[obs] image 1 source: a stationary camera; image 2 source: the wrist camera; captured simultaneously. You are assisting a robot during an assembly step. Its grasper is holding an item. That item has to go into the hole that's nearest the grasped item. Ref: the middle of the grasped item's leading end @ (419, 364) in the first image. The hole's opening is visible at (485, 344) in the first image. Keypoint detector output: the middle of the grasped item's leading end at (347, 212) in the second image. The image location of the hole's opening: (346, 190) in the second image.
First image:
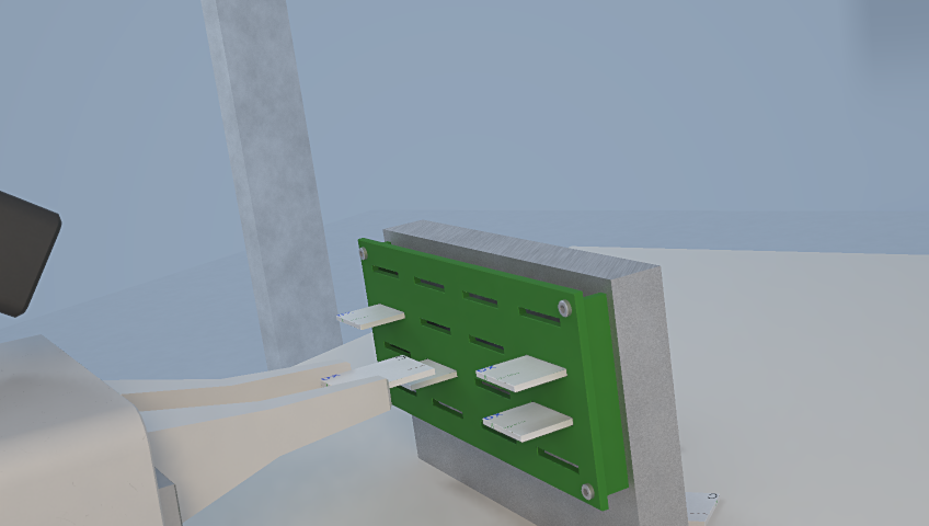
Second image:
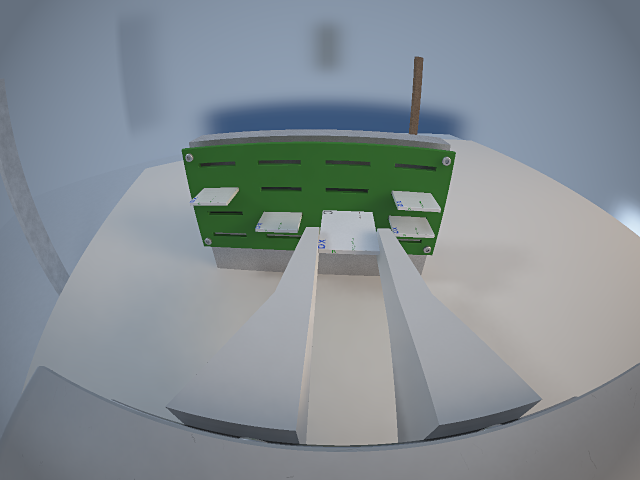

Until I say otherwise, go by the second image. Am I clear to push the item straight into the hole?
Yes. It's lined up and straight, so push it straight in.
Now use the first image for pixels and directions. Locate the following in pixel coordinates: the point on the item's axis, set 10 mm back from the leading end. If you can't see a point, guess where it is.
(393, 371)
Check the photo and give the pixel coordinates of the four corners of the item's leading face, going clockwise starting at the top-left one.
(403, 354), (435, 368), (435, 374), (404, 360)
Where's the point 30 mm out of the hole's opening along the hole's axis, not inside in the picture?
(410, 366)
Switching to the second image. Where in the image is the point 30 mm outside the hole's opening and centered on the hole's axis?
(347, 216)
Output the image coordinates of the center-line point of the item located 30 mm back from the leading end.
(348, 249)
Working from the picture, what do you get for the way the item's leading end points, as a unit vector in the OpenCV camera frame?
[0.07, -0.56, 0.83]
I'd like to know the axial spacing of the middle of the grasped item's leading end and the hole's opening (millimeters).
26.7 mm
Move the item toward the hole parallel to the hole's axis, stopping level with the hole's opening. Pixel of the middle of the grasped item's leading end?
(346, 190)
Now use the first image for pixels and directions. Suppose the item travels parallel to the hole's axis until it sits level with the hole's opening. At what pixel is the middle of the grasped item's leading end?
(485, 344)
